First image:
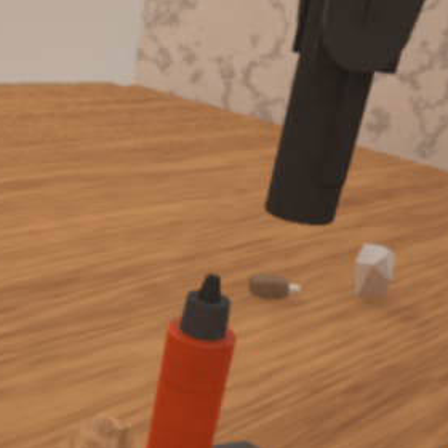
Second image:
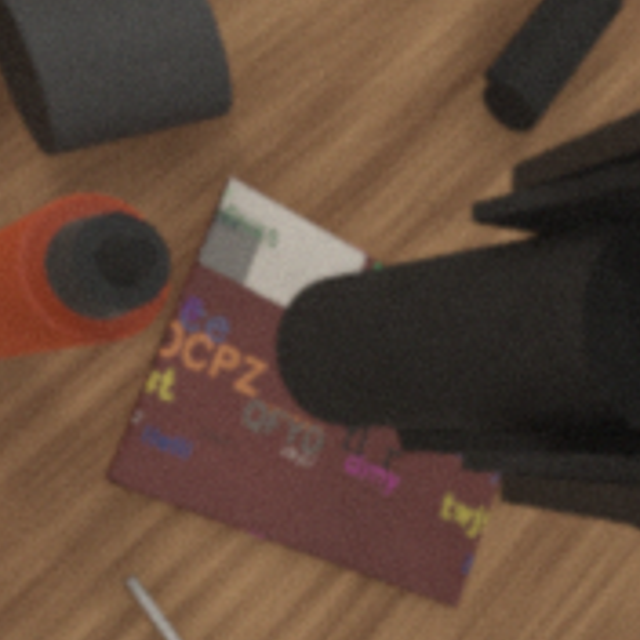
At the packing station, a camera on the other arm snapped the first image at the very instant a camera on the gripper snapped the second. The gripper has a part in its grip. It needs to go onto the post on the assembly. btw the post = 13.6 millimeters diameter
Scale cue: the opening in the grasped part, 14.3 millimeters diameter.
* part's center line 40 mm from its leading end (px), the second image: (572, 332)
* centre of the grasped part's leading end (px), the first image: (298, 214)
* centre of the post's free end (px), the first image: (213, 276)
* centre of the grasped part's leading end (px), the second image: (344, 351)
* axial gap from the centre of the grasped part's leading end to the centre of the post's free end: 23 mm
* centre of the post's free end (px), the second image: (140, 254)
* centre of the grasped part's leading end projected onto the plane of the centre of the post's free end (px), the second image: (258, 358)
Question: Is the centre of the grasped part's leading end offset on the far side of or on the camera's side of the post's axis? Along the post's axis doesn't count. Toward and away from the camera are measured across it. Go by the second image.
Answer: far side
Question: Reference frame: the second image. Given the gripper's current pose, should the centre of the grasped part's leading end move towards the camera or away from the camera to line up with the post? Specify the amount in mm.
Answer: towards, 12 mm
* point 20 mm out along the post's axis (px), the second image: (204, 234)
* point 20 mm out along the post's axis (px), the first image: (228, 205)
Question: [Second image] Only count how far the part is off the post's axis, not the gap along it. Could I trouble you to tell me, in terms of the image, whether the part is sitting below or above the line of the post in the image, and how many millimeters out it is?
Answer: Below, 15 mm
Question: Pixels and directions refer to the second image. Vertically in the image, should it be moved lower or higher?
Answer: Higher
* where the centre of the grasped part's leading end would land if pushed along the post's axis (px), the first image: (277, 299)
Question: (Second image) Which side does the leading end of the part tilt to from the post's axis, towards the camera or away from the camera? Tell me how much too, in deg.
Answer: 0°
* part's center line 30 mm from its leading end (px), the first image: (329, 88)
